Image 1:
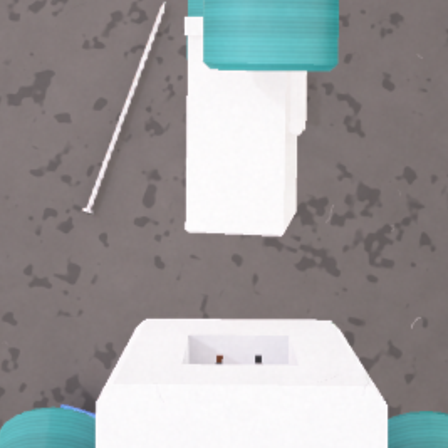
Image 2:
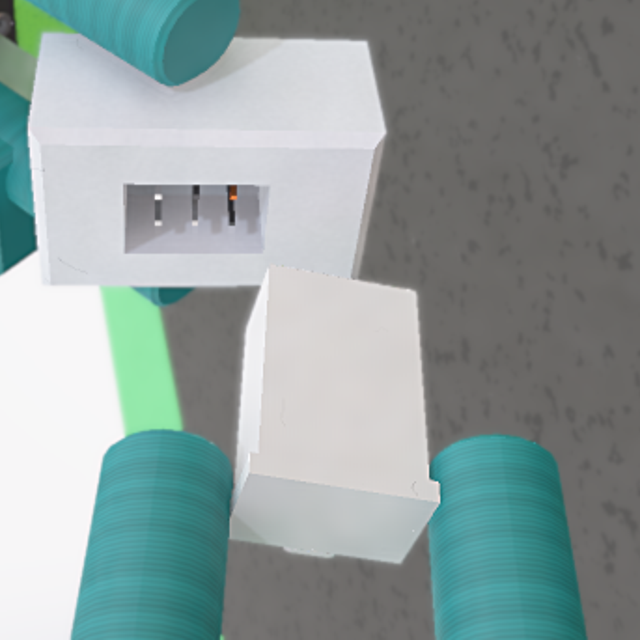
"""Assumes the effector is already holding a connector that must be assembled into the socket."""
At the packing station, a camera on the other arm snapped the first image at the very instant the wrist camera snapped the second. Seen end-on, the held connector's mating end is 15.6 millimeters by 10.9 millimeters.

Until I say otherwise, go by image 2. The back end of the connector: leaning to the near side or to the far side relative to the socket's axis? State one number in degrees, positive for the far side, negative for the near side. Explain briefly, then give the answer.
If it were straight, the connector would be seen about 51° from end-on
It's seen about 51° from end-on
Its back end leans 51 - 51 = 0°
Final answer: 0

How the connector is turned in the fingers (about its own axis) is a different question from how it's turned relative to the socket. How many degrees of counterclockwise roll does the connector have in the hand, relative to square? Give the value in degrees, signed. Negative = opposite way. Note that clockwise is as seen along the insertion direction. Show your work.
Across its leading end, its midline runs from [257, 295] to [400, 320]
Square in the fingers, that would run from [255, 307] to [403, 309]
So it's rolled about 14° clockwise
Final answer: -14

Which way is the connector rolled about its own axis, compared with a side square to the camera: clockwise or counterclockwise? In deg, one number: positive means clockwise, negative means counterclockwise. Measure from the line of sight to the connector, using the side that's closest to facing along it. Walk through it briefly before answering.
Across its leading end, its midline runs from [257, 295] to [400, 320]
Square to the camera, that would run from [255, 307] to [403, 308]
So it's rolled about 15° clockwise
Final answer: 15

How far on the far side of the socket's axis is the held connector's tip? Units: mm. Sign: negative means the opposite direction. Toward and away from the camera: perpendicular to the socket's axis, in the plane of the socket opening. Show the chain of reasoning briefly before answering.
Image 2: leading end at [329, 308], socket at [195, 220]
Image 1: leading end at [243, 222], socket at [239, 348]
Let g be the gap along the axis, d the offset away from image 2's camera, and s the offset to the right in image 2
s ≈ 13.8 mm
In image 2 it looks 9.6 mm out along the axis: 0.72 g + 0.69 d - 0.05 s = 9.6
In image 1 it looks 0.5 mm across the axis (right is positive): 0.99 d - 0.13 s = 0.5
Solving: g = 12.1 mm, d = 2.3 mm
Final answer: 2.3

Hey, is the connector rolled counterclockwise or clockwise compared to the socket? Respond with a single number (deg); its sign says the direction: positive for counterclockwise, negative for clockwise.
-9

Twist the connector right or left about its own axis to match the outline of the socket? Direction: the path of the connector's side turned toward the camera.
left

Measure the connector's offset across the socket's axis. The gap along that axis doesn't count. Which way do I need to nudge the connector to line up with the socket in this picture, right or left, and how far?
Left, 13.8 mm
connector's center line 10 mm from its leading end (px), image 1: [245, 138]
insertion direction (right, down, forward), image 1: [-0.01, 1.00, -0.07]
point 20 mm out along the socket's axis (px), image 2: [198, 369]
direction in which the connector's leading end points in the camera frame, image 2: [0.01, -0.65, 0.76]
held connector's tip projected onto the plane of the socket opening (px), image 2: [318, 224]
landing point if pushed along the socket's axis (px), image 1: [243, 326]
